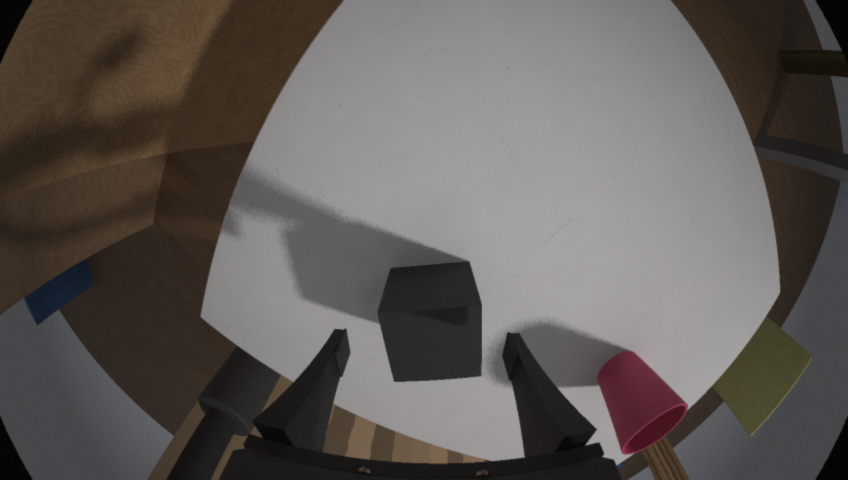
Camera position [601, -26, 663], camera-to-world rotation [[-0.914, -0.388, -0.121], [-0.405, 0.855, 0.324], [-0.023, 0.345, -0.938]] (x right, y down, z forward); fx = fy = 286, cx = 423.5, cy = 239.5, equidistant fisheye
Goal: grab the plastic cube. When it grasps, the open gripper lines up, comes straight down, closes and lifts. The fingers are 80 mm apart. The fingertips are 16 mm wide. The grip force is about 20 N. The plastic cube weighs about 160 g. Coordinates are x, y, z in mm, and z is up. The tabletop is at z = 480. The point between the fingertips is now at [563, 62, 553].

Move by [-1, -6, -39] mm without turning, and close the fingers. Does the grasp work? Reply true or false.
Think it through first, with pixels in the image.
Open fingertips: [367, 294] and [496, 296]
Their height above the table: 34 mm
Way in: clear.
The fingers overlap it by 23 mm from their tips.
Width at the pads: 57 mm
Once gripped, the pads press on it head-on.
Weight: about 160 g
Center of mass: [433, 320], 24 mm horizontally from the middle of where it's gripped
The pads can hold that.
Answer: true
